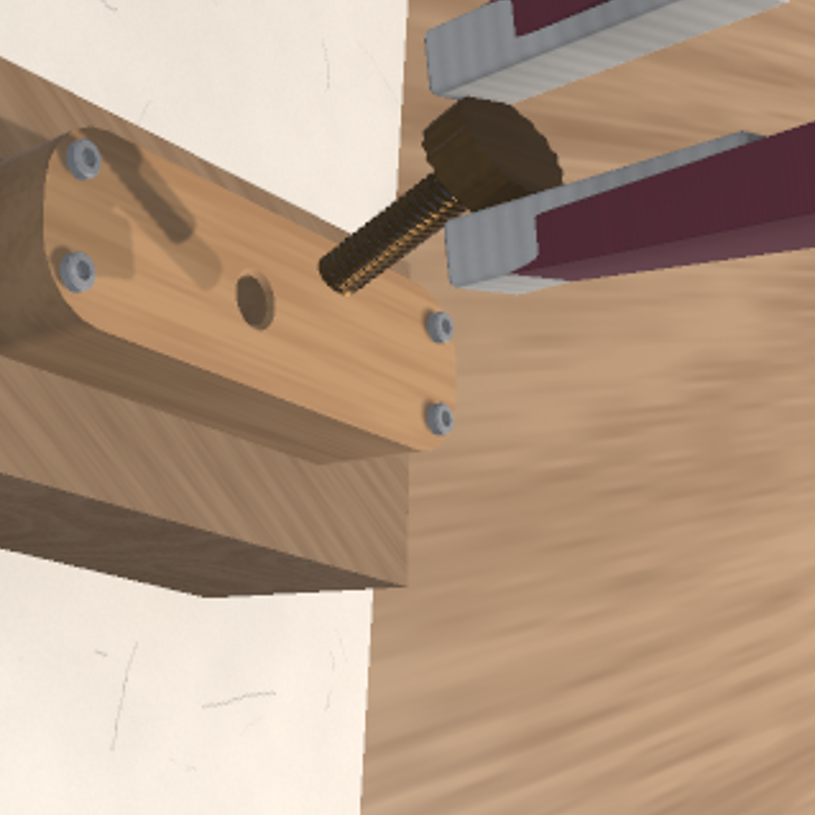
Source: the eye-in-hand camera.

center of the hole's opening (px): (255, 299)
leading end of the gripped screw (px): (335, 276)
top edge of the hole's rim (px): (249, 273)
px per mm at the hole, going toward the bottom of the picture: 7.8
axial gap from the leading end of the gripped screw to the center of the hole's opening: 0.0106 m
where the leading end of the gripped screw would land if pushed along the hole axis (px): (256, 297)
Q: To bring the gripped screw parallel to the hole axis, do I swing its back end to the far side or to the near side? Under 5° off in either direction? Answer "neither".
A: neither
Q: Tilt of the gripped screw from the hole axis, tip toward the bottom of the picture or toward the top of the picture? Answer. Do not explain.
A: down
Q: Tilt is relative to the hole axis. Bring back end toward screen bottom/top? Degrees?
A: Toward screen bottom, 22°
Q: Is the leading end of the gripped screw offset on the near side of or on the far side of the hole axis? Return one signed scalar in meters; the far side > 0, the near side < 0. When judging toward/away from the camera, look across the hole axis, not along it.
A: 0.0003
